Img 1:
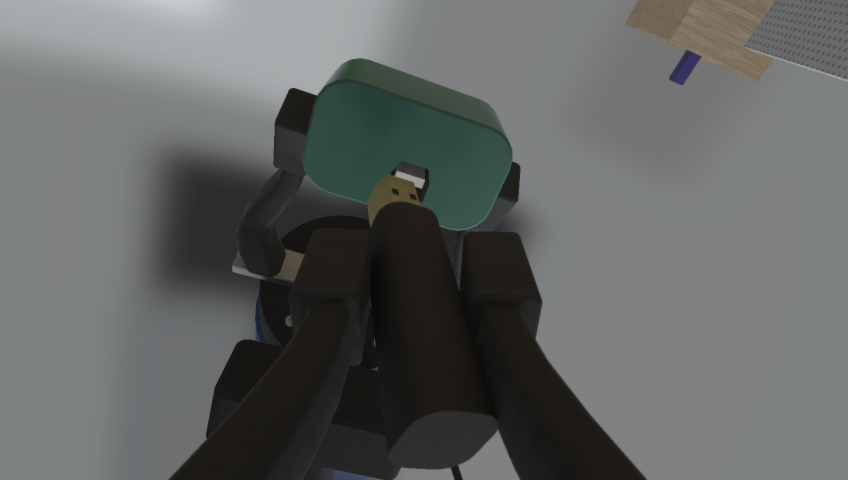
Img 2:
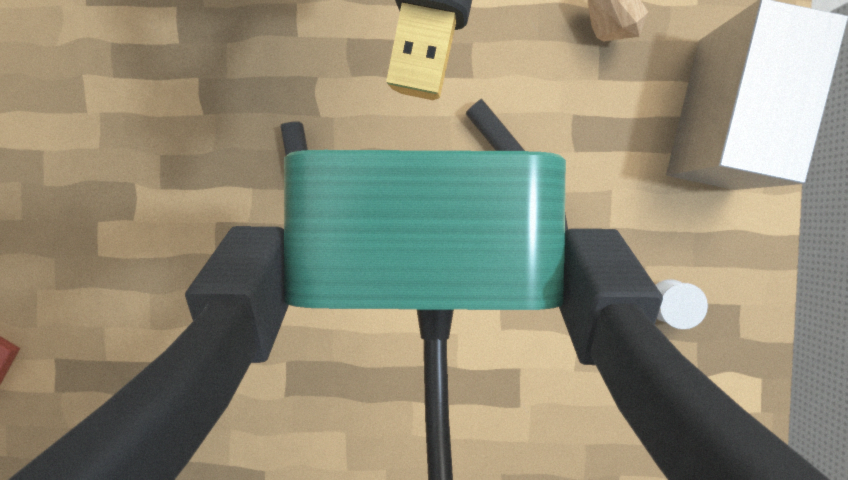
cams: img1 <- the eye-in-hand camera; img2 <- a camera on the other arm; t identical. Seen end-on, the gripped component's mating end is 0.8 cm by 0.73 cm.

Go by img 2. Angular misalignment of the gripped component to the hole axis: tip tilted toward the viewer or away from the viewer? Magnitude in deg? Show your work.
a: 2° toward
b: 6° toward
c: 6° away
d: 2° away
Tip at (414, 93)
10 mm back along its center line: (428, 28)
If it were straight, that would be at (415, 28)
The difference has a component of 2.8 px toward the viewer
At about 2.63 px/mm, that's 2.8 / 2.63 = 1.1 mm
Its back end leans asin(1.1 / 10) = 6° that way, so its tip points away from the viewer
Final answer: c
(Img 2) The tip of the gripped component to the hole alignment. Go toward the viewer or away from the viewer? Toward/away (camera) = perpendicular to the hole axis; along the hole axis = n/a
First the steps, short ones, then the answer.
Img 2: tip at (414, 93), hole at (436, 158)
Img 1: tip at (392, 192), hole at (409, 181)
Let g be the gap along the axis, d the offset away from img 2's camera, and s the offset to the right in img 2
s ≈ -3.5 mm
In img 2 it looks 10.1 mm out along the axis: 0.99 g - 0.14 d = 10.1
In img 1 it looks 2.3 mm out along the axis: 0.4 g - 0.88 d + 0.24 s = 2.3
Solving: g = 10.4 mm, d = 1.1 mm
Final answer: Toward
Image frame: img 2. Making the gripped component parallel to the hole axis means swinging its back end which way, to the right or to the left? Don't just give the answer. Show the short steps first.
Tip at (414, 93)
10 mm back along its center line: (428, 28)
If it were straight, that would be at (415, 28)
The difference has a component of 13.2 px to the right
At about 6.43 px/mm, that's 13.2 / 6.43 = 2.1 mm
Its back end leans asin(2.1 / 10) = 12° that way, so its tip points to the left
Final answer: Left
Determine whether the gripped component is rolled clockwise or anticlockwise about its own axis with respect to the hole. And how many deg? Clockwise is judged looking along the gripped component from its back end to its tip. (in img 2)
Clockwise, 5°
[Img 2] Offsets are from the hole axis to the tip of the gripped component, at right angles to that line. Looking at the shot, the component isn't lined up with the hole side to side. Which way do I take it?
Right
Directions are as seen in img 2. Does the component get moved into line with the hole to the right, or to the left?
right
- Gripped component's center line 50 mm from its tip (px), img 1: (442, 437)
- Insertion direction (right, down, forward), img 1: [0.00, -0.51, 0.86]
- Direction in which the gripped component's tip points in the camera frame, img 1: [-0.16, -0.64, 0.75]
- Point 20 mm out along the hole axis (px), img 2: (437, 28)
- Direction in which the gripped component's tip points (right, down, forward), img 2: [-0.21, 0.97, 0.14]
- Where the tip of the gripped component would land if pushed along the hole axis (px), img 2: (414, 159)
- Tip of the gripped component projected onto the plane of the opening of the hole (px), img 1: (395, 171)
